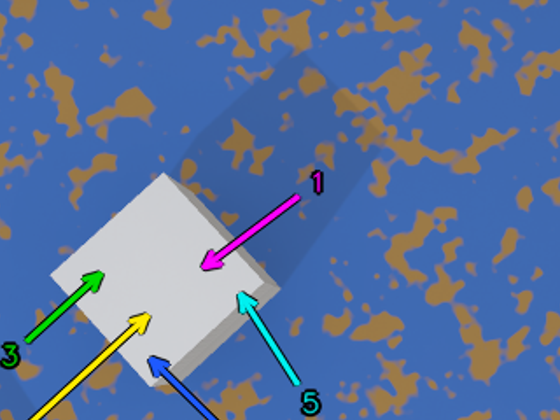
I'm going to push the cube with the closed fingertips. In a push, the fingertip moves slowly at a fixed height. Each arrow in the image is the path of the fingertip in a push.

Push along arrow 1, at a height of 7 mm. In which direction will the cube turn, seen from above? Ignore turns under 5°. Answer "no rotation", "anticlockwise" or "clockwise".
no rotation
